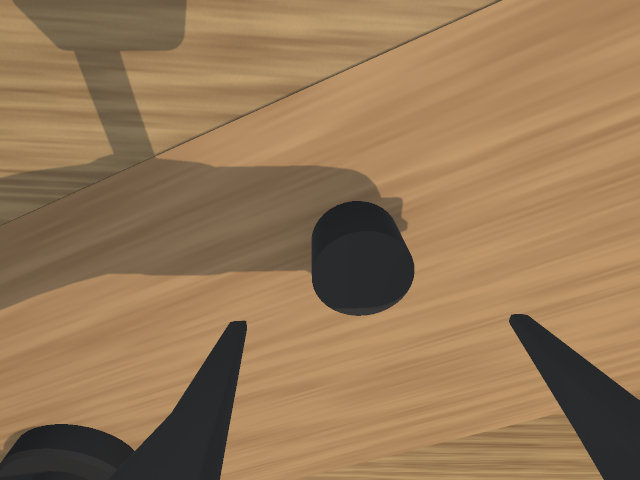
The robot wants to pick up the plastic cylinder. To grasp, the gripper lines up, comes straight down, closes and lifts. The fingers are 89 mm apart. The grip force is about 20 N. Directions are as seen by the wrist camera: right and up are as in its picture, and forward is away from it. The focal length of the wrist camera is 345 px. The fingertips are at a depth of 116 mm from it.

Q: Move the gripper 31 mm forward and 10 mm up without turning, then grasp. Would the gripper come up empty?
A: Yes.
